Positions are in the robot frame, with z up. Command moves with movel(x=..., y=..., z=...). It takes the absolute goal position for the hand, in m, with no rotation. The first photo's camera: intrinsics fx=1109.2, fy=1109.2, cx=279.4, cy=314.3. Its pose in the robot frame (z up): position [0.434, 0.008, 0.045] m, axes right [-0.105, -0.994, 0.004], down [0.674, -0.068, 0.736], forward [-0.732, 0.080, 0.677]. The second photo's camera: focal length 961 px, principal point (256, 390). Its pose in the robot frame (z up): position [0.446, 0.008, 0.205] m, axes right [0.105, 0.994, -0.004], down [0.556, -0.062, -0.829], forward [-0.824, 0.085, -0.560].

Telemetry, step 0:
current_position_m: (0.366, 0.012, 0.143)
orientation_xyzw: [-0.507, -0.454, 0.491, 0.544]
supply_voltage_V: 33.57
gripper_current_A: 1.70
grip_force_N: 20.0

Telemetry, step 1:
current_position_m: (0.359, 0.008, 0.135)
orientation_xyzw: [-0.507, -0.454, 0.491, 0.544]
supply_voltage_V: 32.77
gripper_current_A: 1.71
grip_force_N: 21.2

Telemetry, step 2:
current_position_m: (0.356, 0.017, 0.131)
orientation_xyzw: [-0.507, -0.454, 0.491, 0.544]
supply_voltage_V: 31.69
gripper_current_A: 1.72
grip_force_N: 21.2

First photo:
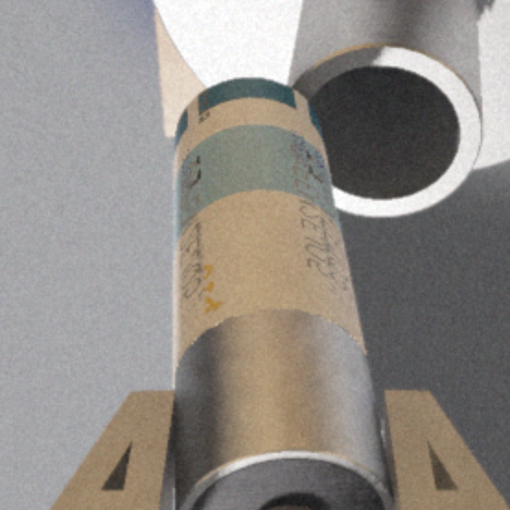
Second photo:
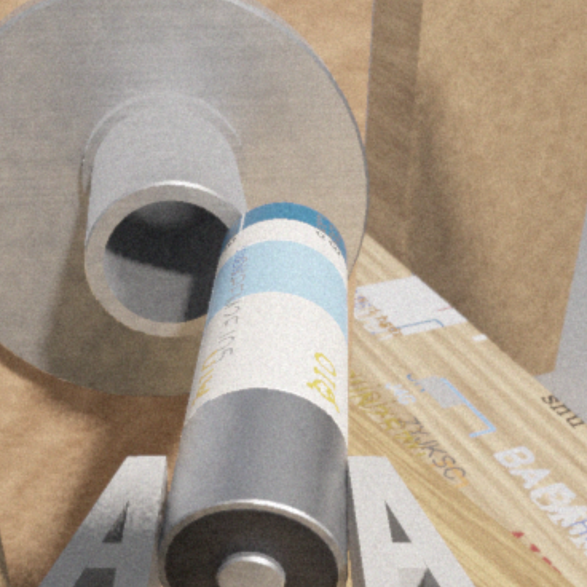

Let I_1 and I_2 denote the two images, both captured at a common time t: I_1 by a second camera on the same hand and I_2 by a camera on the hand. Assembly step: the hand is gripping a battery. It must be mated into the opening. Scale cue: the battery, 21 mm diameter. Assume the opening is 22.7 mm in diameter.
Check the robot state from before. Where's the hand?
(0.356, 0.017, 0.131)
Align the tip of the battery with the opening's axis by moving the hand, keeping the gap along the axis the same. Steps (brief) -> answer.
Now at (0.356, 0.017, 0.131)
Move by (0.000, -0.019, -0.001)
x: 0.356 + 0.000 = 0.356
y: 0.017 - 0.019 = -0.002
z: 0.131 - 0.001 = 0.130
Answer: movel(x=0.356, y=-0.002, z=0.130)
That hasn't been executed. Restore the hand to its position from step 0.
movel(x=0.366, y=0.012, z=0.143)
